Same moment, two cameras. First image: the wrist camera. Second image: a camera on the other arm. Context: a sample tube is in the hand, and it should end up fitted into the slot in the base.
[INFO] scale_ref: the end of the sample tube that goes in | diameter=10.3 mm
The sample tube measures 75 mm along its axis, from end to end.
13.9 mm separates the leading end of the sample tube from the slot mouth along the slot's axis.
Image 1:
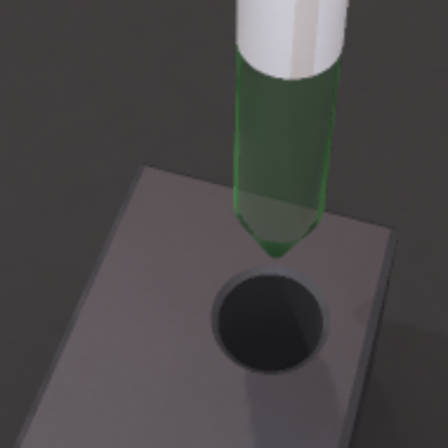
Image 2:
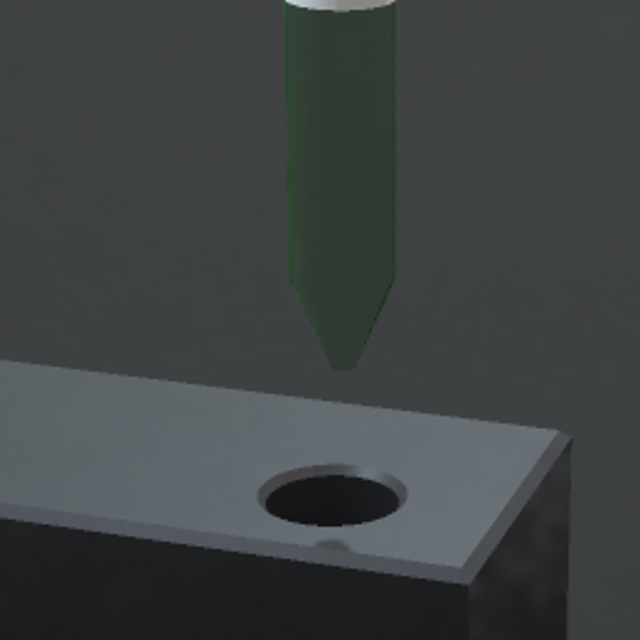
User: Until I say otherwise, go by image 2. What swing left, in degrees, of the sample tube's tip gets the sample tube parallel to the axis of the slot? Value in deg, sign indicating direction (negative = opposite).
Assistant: 0

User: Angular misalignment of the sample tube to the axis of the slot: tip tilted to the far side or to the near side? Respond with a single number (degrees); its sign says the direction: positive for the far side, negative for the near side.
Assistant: 0

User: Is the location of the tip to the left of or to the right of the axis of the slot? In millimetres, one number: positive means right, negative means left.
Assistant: +1

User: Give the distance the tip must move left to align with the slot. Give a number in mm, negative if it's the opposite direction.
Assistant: +1
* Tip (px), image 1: (276, 248)
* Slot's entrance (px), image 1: (270, 317)
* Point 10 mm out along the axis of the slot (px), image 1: (273, 274)
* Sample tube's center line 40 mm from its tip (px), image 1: (291, 16)
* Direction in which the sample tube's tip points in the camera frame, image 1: [-0.04, 0.74, 0.68]
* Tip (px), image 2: (342, 366)
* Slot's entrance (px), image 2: (332, 494)
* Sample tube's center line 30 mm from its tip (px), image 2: (340, 69)
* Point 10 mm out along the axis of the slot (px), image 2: (331, 402)
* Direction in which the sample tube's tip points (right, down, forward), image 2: [-0.02, 0.94, 0.35]
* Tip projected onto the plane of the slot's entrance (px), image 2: (343, 495)
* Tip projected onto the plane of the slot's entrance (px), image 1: (271, 309)

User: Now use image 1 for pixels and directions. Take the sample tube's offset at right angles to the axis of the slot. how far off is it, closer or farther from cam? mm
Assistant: farther, 1 mm

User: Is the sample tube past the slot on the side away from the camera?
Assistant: Yes

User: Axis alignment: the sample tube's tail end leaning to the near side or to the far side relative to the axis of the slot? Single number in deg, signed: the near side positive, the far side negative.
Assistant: 0
